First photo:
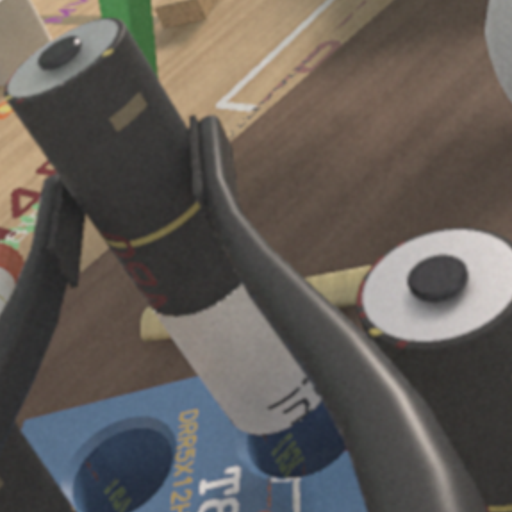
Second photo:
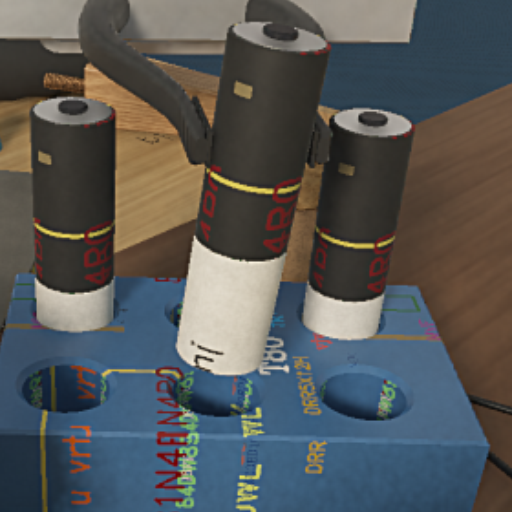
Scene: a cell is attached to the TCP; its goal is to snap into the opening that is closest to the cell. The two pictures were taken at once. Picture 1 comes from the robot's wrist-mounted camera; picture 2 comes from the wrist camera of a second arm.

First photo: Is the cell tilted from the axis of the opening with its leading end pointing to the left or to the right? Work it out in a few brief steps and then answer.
Leading end at (278,387)
50 mm back along its center line: (119,145)
If it were straight, that would be at (150,132)
The difference has a component of 33.1 px to the left
At about 7.4 px/mm, that's 33.1 / 7.4 = 4.5 mm
Its top leans asin(4.5 / 50) = 5° that way, so its leading end points to the right
=> right
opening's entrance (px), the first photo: (297,424)
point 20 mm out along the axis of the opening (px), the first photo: (253,336)
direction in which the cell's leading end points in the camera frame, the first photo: [0.47, 0.77, 0.43]
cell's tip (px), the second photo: (219,352)
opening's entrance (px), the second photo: (216,387)
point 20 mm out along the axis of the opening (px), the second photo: (223,305)
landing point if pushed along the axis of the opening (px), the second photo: (216,387)
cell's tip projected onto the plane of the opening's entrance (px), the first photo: (297,424)
